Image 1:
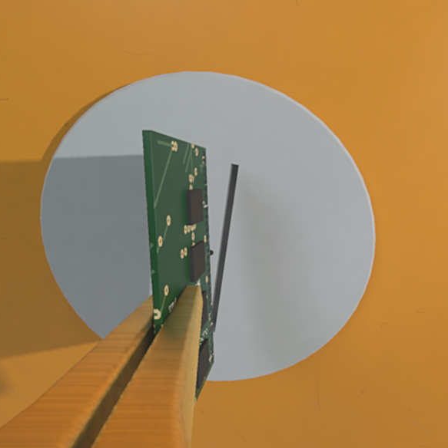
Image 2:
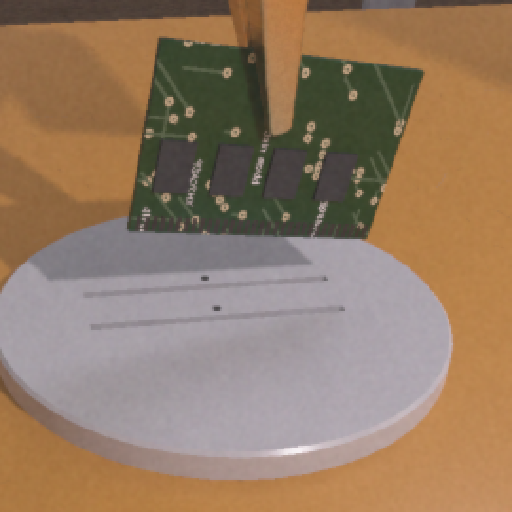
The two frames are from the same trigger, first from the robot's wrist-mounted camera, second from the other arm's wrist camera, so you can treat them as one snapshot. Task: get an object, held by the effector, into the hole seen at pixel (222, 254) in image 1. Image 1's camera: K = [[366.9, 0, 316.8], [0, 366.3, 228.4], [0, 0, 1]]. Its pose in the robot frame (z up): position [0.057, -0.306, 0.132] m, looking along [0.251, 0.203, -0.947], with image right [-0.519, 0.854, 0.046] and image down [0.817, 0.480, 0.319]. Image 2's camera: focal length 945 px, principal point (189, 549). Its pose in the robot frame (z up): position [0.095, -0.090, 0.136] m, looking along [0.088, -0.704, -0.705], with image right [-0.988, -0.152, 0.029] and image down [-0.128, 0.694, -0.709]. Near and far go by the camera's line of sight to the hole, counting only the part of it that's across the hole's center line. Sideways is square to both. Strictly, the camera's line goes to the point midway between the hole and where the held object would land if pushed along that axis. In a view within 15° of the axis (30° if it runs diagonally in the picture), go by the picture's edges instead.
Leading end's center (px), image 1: (207, 259)
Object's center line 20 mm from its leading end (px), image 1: (188, 276)
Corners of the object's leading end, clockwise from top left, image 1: (200, 152), (206, 152), (214, 357), (209, 357)
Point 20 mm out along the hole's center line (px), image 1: (209, 279)
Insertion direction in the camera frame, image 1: [-0.05, -0.32, 0.95]
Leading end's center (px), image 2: (253, 234)
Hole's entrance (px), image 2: (220, 317)
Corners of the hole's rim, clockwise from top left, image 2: (91, 324), (341, 305), (344, 311), (92, 330)
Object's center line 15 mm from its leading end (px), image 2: (269, 173)
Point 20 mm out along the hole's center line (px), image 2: (224, 244)
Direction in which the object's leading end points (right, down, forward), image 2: [-0.20, 0.74, 0.65]
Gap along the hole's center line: 22 mm
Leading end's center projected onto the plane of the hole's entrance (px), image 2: (246, 313)
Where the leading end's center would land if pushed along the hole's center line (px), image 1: (222, 235)

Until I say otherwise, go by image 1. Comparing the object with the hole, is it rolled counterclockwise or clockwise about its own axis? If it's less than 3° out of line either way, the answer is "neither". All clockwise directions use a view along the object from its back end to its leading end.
Counterclockwise

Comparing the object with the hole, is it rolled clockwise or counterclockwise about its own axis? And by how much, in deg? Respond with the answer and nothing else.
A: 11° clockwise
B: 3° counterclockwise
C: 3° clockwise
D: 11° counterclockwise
D

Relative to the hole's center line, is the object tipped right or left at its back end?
Left

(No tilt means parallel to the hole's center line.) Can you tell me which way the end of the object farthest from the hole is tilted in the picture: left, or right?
Left

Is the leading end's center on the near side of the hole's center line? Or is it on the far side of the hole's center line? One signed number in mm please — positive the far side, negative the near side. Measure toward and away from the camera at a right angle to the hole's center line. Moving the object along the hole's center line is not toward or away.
-7

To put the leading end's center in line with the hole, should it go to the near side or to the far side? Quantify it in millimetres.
7 mm to the far side

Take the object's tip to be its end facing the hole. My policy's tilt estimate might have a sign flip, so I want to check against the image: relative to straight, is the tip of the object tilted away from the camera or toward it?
The tip is tilted away from the camera.

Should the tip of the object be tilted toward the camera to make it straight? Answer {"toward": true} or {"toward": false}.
{"toward": true}
